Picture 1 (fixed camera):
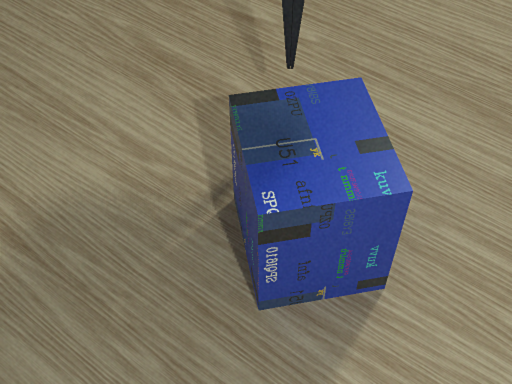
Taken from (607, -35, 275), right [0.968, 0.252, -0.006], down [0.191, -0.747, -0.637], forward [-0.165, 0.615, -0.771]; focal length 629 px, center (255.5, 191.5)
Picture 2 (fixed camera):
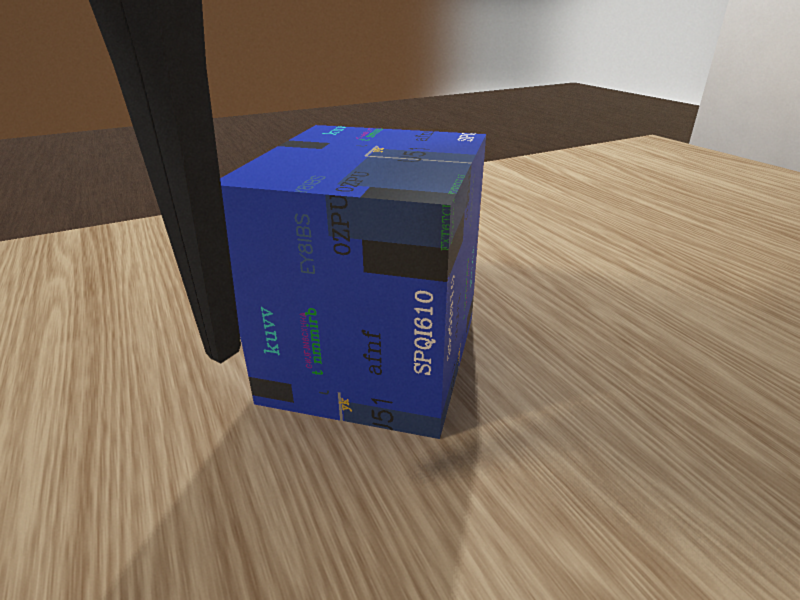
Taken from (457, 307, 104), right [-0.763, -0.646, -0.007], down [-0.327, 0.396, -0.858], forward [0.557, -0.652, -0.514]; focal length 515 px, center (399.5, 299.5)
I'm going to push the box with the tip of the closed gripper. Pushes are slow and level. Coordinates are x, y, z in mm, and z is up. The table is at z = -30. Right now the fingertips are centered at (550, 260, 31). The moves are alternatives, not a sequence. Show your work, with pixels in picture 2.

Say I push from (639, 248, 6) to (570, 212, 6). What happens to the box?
Center of mass: (371, 267)
Path: (128, 301) to (329, 325)
Looking along the push, its line passes 33 mm right of the center of mass.
Pushing on the right turns it counterclockwise.
Answer: It slides, and turns counterclockwise by about 30° (seen from above).

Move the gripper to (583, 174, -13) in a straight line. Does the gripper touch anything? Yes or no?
Path of the gripper's tip: (225, 355) to (376, 315)
Height above the table: 61 mm to 17 mm
After 45 mm, a finger hits the box at (292, 191).
Answer: Yes

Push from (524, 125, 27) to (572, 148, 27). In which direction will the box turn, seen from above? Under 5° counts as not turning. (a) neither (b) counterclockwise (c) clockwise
Center of mass: (371, 267)
Path: (576, 226) to (438, 213)
Looking along the push, its line passes 25 mm right of the center of mass.
Pushing on the right turns it counterclockwise.
Answer: b

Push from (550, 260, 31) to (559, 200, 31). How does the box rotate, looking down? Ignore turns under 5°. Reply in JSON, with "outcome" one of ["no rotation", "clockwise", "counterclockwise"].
Center of mass: (371, 267)
Path: (225, 355) to (373, 257)
Looking along the push, its line passes 18 mm right of the center of mass.
Pushing on the right turns it counterclockwise.
Answer: {"outcome": "counterclockwise"}

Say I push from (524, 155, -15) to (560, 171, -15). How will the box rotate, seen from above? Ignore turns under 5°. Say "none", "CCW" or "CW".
Center of mass: (371, 267)
Path: (523, 350) to (425, 334)
The line of the push goes through the center of mass.
That leaves almost no lever to turn it.
Answer: none
